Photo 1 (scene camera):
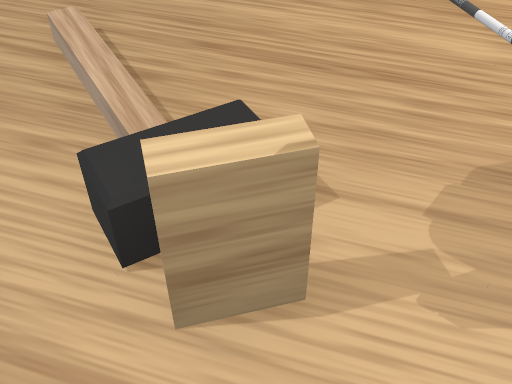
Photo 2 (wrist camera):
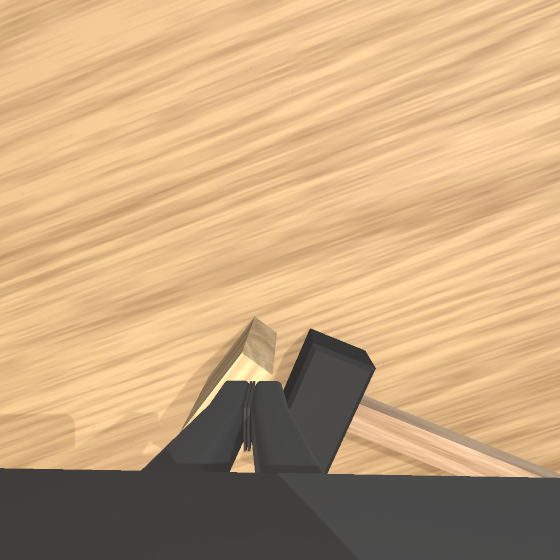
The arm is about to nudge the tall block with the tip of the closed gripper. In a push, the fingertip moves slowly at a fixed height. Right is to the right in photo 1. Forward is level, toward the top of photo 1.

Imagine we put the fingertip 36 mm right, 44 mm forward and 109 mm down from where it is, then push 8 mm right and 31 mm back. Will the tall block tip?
Yes
